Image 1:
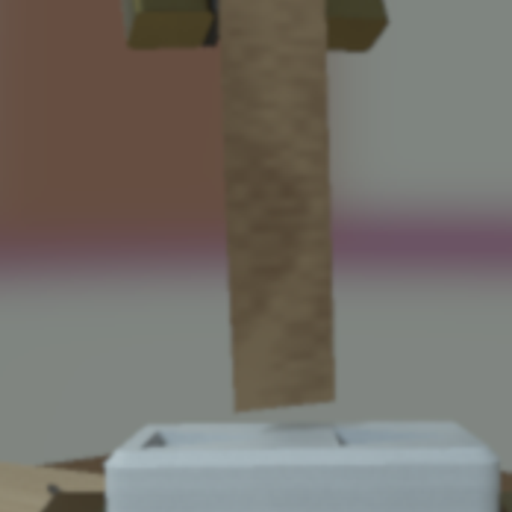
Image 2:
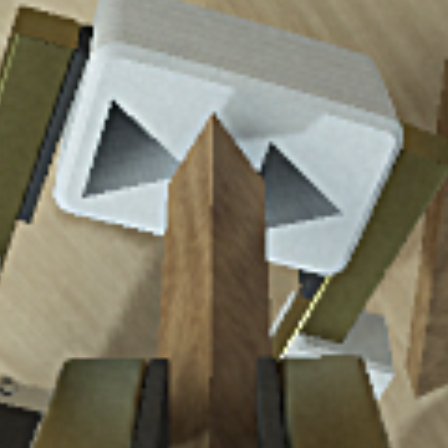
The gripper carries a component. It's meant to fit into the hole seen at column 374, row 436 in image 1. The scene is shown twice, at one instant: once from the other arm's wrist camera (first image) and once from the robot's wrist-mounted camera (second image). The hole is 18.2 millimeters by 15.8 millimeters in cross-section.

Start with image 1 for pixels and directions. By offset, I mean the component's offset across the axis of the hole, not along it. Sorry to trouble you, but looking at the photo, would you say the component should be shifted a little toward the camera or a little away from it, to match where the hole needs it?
toward

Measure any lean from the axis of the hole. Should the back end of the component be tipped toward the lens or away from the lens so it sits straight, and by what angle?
Away from the lens, 6°

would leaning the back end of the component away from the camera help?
yes

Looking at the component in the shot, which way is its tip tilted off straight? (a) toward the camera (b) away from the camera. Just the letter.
b

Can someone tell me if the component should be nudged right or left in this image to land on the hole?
It should be nudged right.

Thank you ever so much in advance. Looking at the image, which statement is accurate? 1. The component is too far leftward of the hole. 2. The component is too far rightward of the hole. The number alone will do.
1
